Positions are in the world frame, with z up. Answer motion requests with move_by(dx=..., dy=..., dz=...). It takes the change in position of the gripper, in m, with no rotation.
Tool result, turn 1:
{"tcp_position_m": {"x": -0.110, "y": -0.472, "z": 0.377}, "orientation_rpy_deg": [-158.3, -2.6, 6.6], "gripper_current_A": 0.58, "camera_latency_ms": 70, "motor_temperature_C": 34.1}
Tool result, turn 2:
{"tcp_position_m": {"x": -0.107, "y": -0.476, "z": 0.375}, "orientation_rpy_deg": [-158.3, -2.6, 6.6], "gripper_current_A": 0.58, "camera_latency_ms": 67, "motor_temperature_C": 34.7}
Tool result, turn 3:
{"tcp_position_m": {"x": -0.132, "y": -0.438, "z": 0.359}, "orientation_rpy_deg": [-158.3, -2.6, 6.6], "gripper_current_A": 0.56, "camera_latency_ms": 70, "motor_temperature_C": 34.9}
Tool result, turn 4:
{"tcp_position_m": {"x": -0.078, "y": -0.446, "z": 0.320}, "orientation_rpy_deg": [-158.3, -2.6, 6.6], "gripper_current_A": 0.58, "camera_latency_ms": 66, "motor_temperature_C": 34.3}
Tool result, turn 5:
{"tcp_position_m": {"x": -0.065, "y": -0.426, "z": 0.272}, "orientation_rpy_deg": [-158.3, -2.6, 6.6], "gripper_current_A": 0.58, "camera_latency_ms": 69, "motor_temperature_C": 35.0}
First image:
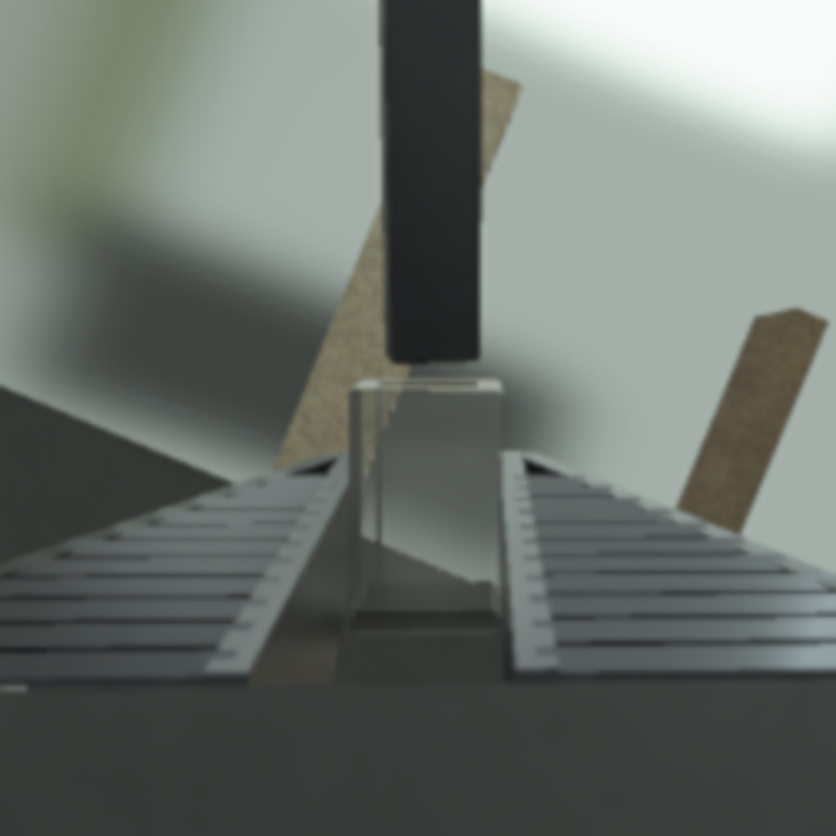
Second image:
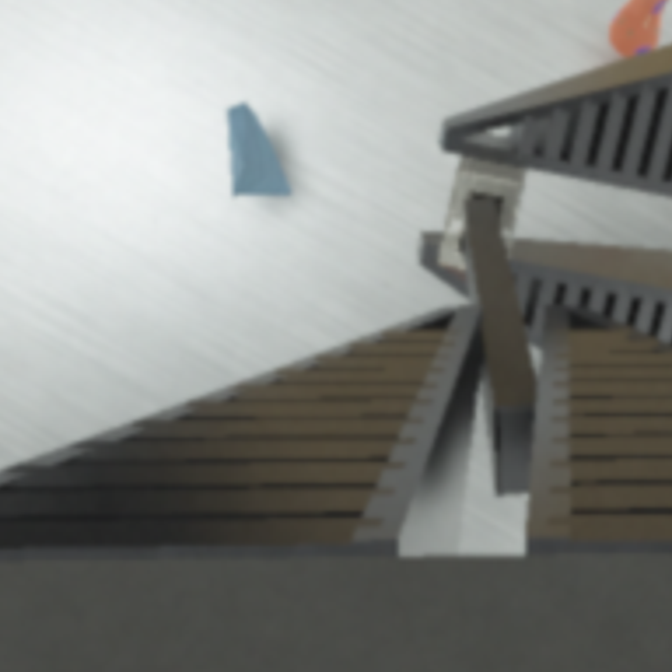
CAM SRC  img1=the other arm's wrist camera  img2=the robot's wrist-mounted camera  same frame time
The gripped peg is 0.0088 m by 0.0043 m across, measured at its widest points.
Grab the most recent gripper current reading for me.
0.58 A

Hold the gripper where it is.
move_by(dx=0.000, dy=0.000, dz=0.000)

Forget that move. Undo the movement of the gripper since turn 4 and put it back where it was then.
move_by(dx=-0.013, dy=-0.020, dz=0.048)
